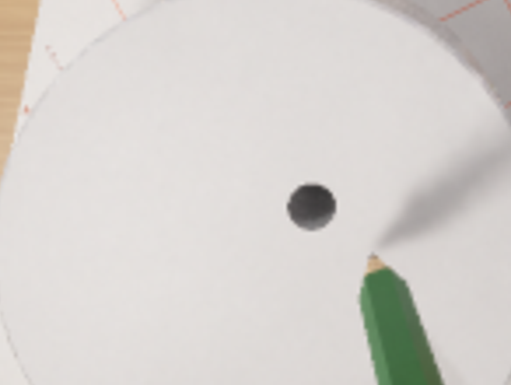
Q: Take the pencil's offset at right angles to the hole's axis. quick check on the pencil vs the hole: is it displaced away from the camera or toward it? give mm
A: away from the camera, 7 mm
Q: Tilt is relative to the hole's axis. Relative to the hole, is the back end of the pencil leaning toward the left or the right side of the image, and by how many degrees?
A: Toward the right side, 7 degrees
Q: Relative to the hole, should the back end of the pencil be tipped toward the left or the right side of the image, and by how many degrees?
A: Toward the left side, 7 degrees
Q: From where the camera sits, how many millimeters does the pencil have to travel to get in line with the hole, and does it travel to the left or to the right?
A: 14 mm, to the left
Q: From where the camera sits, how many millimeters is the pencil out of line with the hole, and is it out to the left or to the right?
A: 14 mm, to the right
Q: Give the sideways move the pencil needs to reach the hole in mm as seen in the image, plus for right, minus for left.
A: -14 mm
